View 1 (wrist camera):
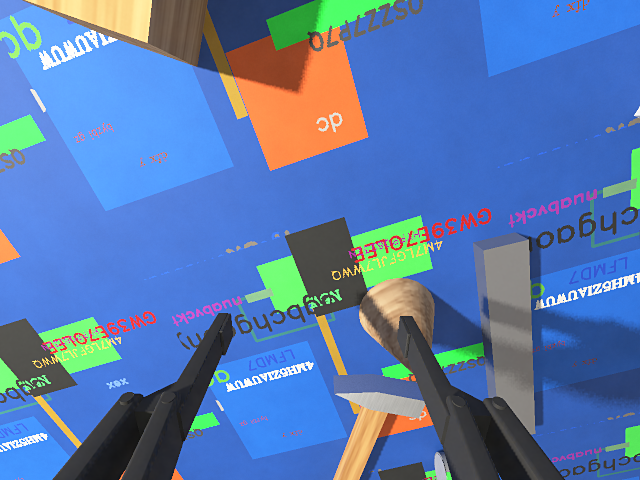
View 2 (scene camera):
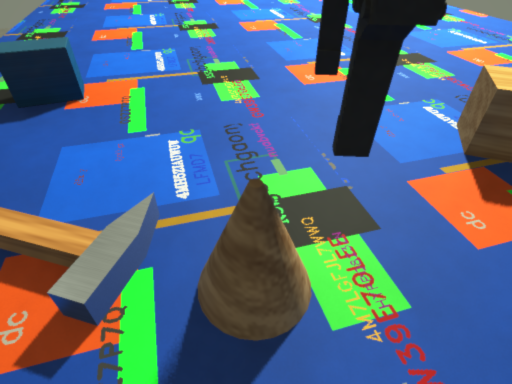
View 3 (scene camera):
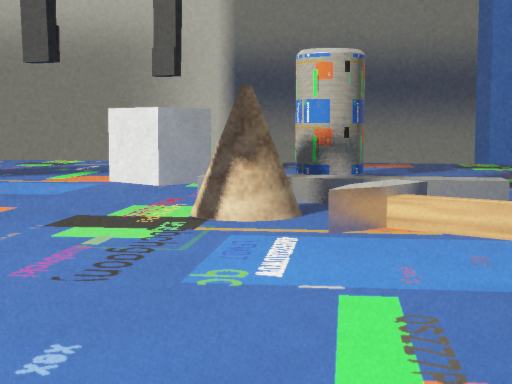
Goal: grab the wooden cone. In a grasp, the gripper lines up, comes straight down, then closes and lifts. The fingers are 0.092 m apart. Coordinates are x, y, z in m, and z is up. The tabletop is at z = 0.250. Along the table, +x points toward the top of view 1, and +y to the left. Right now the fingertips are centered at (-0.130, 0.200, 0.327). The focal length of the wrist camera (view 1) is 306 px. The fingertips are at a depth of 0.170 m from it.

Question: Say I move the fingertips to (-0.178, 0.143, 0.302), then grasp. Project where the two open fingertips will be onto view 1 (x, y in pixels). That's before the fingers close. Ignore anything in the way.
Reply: (332, 361) and (465, 363)

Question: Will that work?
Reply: Yes

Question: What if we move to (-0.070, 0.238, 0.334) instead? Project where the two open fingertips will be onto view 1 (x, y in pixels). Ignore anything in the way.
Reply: (132, 225) and (330, 229)

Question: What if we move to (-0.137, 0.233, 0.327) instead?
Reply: (174, 335) and (338, 337)

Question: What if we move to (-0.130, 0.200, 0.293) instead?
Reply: (246, 293) and (385, 295)

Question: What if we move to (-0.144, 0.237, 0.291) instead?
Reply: (194, 309) and (329, 312)
